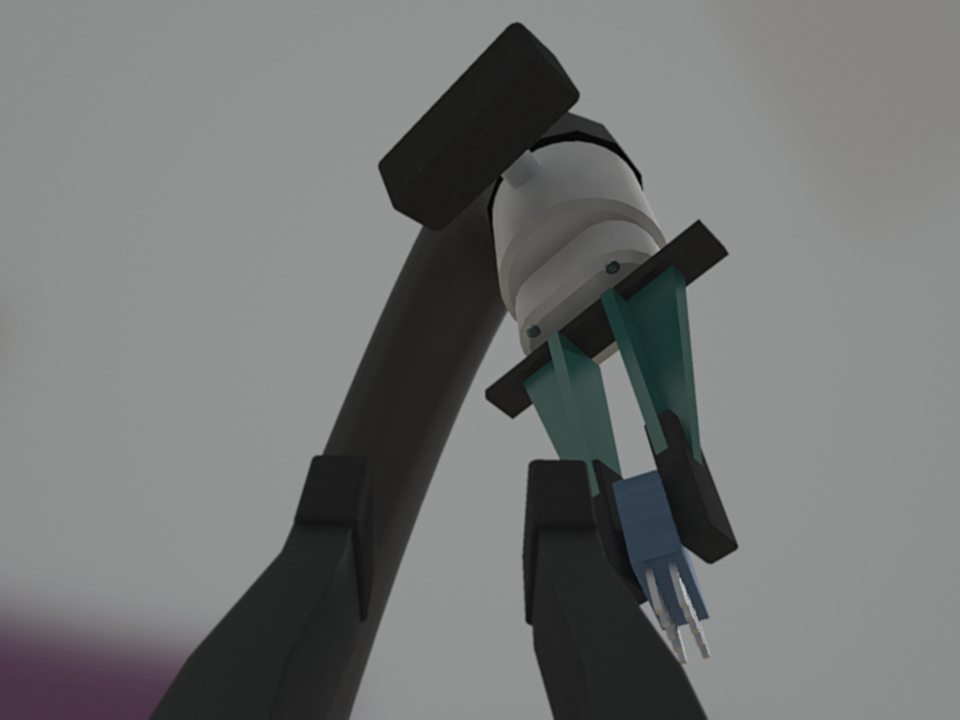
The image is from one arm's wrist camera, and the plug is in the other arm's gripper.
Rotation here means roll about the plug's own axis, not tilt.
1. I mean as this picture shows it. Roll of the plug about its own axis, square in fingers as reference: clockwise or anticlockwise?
Clockwise
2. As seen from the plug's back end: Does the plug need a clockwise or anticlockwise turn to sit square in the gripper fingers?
Clockwise
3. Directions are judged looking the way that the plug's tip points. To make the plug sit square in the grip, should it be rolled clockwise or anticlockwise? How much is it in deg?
22° clockwise
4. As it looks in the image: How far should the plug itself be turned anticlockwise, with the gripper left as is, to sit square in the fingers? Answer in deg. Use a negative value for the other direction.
22
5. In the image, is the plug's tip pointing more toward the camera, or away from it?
Toward
